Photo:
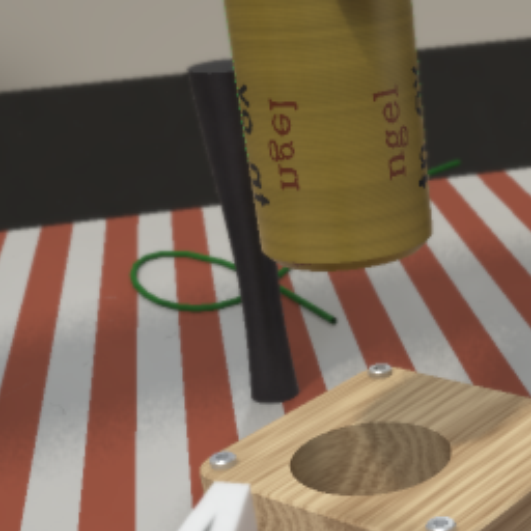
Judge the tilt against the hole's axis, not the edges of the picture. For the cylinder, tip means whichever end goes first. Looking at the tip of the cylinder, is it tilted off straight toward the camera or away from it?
Toward

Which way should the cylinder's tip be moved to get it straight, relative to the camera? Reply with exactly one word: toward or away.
away

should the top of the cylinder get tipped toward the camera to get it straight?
yes
